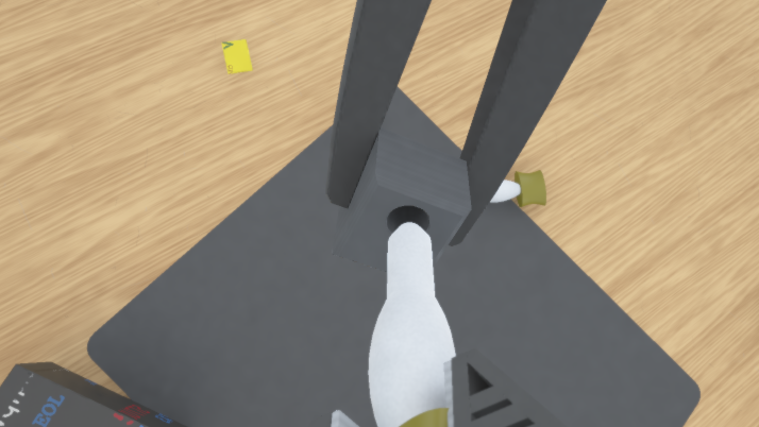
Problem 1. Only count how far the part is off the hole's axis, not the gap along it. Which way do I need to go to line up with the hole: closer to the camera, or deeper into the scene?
Deeper into the scene.

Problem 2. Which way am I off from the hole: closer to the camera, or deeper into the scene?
Closer to the camera.

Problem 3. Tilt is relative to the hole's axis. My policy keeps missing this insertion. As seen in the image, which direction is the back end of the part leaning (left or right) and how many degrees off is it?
Right, 2 degrees

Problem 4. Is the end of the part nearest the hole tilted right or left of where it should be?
left

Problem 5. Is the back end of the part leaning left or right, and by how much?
Right, 2°
